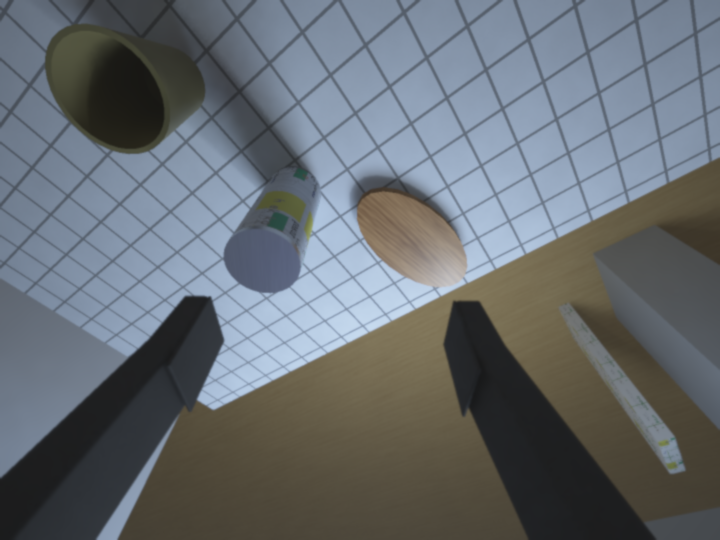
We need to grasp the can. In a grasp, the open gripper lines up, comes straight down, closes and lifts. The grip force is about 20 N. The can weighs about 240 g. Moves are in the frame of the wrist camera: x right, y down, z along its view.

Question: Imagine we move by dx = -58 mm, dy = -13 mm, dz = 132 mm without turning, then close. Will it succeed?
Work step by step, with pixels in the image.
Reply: Open fingertips: (216, 278) and (329, 280)
Their height above the table: 114 mm
Way in: clear.
The fingers overlap it by 20 mm from their tips.
They meet a corner or a slope.
That's too steep for friction to hold.
Answer: No.
